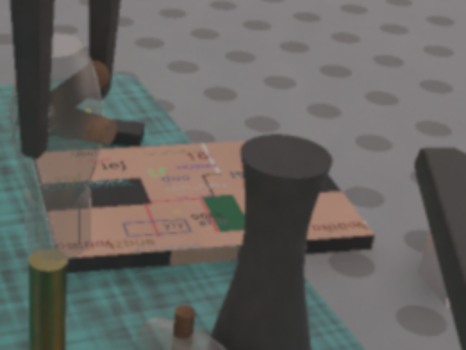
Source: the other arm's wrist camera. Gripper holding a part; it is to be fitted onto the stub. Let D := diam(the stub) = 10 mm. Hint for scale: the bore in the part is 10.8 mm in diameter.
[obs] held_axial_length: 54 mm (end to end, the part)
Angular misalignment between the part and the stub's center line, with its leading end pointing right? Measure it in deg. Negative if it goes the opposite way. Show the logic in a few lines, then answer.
Leading end at (58, 241)
50 mm back along its center line: (55, 61)
If it were straight, that would be at (60, 56)
The difference has a component of 5.1 px left
At about 4.43 px/mm, that's 5.1 / 4.43 = 1.2 mm
Its tail end leans asin(1.2 / 50) = 1° that way, so its leading end points right
Answer: +1
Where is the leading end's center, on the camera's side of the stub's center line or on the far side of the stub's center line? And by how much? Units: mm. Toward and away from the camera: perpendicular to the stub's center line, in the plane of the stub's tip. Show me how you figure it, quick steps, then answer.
Leading end at (58, 241), stub at (47, 259)
Gap along the axis ≈ 7.8 mm
Pushed straight on, it lands at (58, 266)
Its miss has a component of 6.8 px towards the camera
Scale that way ≈ 2.26 px/mm
Offset = 6.8 / 2.26 = 3.0 mm
Answer: camera's side, 3.0 mm
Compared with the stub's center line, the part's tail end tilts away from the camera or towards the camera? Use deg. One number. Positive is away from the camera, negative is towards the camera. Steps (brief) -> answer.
If it were straight, the part would be seen about 56° from end-on
It's seen about 53° from end-on
Its tail end leans 56 - 53 = 3° towards the camera, so its leading end points away from the camera
Answer: -3
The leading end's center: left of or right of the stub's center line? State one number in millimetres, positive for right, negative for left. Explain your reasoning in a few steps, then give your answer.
Leading end at (58, 241), stub at (47, 259)
Gap along the axis ≈ 7.8 mm
Pushed straight on, it lands at (58, 266)
Its miss has a component of 10.2 px right
Scale that way ≈ 3.91 px/mm
Offset = 10.2 / 3.91 = 2.6 mm
Answer: +2.6
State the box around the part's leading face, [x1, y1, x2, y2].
[25, 222, 90, 260]
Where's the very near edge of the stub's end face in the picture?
(47, 271)
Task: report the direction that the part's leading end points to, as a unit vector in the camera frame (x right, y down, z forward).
[-0.01, 0.86, 0.51]
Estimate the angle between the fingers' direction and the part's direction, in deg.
4 deg
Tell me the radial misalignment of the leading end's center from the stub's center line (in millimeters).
4.0 mm
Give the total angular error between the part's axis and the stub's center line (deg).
3 deg
